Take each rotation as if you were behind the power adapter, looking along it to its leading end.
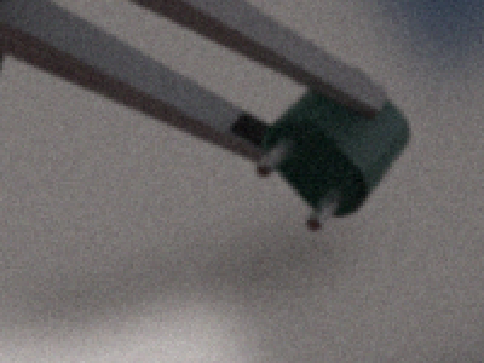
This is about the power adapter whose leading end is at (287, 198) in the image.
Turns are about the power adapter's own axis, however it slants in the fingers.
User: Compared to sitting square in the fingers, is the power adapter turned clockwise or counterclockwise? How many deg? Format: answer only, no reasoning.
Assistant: Counterclockwise, 18°
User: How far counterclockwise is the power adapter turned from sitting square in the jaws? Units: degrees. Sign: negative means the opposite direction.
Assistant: 18
